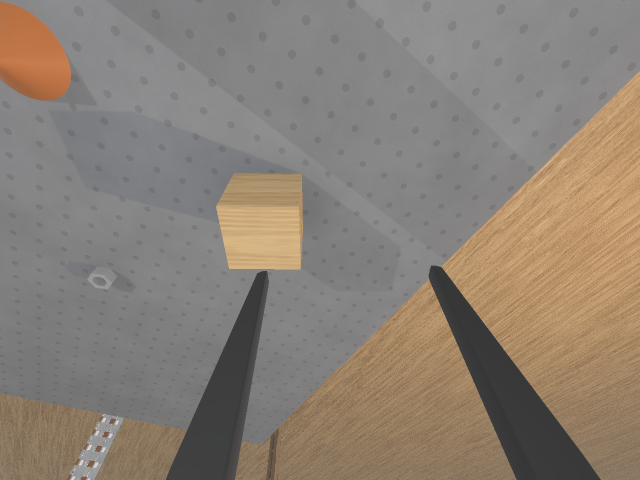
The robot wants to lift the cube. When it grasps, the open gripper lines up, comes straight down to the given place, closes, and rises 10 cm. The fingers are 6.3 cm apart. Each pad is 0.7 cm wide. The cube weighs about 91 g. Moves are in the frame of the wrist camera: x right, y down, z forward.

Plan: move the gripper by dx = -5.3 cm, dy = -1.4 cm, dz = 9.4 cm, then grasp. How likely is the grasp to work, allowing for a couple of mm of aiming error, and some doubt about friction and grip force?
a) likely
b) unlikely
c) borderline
c
